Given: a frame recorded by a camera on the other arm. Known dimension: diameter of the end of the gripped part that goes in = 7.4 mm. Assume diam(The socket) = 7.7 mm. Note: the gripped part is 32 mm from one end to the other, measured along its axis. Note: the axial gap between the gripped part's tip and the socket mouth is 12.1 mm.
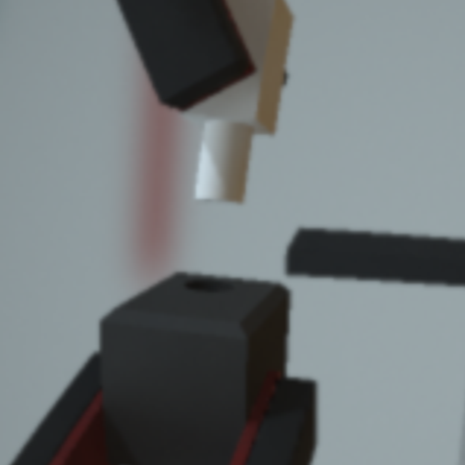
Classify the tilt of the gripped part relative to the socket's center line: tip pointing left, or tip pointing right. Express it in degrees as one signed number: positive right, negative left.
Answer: -3
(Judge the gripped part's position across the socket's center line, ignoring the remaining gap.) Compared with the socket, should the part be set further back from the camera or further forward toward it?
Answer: Further forward
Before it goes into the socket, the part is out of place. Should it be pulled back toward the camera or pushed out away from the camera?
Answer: Pulled back
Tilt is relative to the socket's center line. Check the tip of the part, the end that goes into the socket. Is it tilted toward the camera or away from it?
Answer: Toward the camera
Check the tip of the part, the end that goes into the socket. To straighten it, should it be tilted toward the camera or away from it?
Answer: Away from it
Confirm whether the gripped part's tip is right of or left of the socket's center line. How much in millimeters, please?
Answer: 0.8 mm right
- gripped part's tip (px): (219, 201)
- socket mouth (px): (210, 285)
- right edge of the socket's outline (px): (235, 285)
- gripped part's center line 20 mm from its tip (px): (238, 71)
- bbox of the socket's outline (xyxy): [184, 279, 235, 291]
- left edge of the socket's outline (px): (184, 284)
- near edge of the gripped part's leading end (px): (219, 200)
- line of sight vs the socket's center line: 76 deg
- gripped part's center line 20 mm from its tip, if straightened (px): (230, 66)
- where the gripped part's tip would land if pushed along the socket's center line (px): (215, 280)
